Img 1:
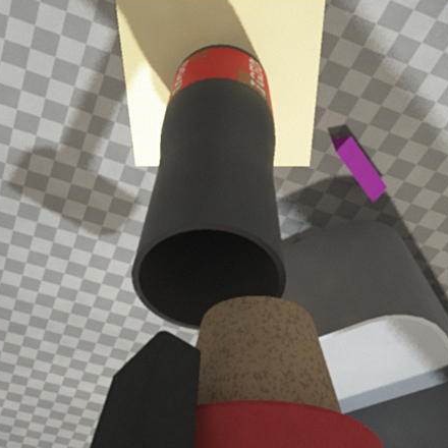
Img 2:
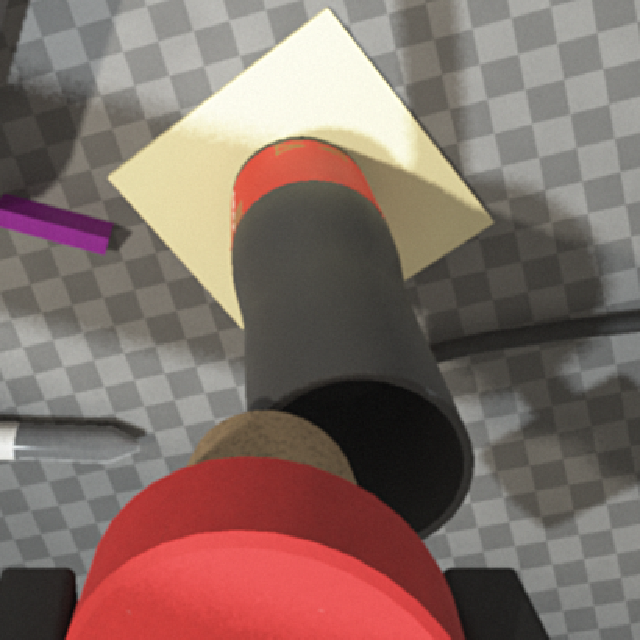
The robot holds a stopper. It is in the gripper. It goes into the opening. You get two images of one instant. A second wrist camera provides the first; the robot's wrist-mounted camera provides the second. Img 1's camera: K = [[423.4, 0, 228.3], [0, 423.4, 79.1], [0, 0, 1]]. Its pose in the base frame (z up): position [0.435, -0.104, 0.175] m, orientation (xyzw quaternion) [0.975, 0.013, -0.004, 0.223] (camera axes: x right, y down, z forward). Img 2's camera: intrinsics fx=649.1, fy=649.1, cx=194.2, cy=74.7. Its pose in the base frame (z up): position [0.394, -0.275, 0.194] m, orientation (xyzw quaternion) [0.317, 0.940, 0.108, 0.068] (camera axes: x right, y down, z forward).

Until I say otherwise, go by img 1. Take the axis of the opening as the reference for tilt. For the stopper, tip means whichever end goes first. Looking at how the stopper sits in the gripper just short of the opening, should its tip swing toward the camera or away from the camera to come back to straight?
Its tip should swing 8° away from the camera.

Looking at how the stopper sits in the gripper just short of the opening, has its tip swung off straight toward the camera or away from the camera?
Its tip has swung 8° toward the camera.

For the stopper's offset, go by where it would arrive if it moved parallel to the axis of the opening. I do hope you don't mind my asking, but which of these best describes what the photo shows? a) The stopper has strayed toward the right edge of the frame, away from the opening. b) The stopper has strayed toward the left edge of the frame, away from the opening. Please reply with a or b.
a

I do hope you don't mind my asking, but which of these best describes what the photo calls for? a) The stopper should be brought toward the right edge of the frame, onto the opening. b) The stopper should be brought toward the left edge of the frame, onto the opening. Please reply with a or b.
b

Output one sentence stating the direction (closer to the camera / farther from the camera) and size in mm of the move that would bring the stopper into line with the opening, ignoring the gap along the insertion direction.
Move it 9 mm closer to the camera.

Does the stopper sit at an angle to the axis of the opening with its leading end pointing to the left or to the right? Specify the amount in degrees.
1 degree right
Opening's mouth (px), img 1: (208, 281)
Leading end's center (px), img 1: (257, 326)
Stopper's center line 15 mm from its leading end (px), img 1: (259, 401)
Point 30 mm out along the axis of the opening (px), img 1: (199, 429)
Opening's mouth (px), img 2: (359, 466)
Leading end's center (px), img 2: (270, 487)
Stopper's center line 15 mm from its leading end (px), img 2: (267, 570)
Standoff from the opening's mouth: 5 mm
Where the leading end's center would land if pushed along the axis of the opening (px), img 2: (268, 463)
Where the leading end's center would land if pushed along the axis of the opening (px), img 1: (256, 307)

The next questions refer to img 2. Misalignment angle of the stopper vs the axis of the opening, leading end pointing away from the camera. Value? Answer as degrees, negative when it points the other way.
8

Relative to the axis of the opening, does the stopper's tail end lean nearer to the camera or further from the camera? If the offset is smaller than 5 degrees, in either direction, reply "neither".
Nearer
